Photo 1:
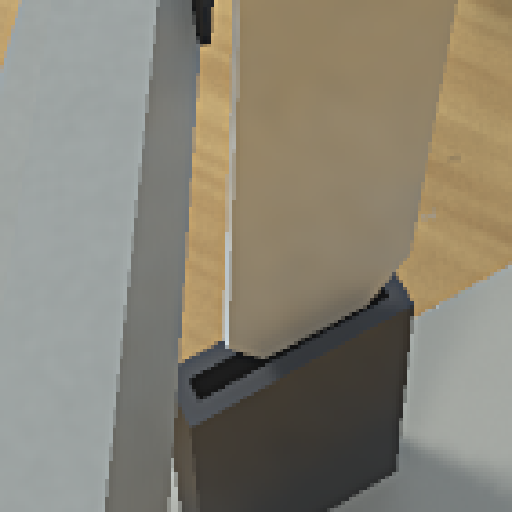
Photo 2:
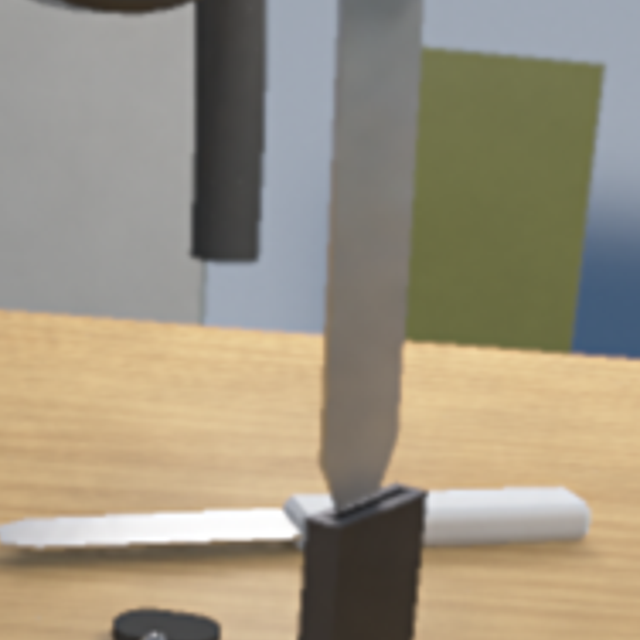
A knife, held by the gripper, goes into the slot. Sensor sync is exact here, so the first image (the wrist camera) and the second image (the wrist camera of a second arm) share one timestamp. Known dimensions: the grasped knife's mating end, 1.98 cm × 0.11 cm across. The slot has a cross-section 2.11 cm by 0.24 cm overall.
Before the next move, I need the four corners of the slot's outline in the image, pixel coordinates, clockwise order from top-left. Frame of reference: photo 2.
[323, 516], [399, 487], [412, 490], [337, 520]
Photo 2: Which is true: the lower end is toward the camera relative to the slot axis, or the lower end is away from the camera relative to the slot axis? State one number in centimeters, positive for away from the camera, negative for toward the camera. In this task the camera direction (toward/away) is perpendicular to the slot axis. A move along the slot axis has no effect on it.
-0.16
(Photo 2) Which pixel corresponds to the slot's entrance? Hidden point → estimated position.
[369, 503]
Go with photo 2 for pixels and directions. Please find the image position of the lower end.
[357, 500]
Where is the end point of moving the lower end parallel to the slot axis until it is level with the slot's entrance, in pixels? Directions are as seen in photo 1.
[314, 332]
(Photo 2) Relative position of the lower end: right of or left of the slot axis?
Left
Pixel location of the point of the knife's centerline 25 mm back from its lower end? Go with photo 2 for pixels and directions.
[365, 337]
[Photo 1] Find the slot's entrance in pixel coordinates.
[290, 337]
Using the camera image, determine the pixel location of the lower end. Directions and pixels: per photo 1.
[314, 329]
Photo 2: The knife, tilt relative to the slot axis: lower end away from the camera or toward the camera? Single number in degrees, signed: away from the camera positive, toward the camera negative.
1
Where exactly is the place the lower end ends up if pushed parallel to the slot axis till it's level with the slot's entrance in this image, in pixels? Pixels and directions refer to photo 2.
[357, 505]
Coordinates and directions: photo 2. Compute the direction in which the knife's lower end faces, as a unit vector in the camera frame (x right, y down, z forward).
[-0.06, 0.95, 0.30]
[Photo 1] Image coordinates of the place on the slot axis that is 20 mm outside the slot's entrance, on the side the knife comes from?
[290, 248]
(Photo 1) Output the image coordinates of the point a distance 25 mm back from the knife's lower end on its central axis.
[327, 213]
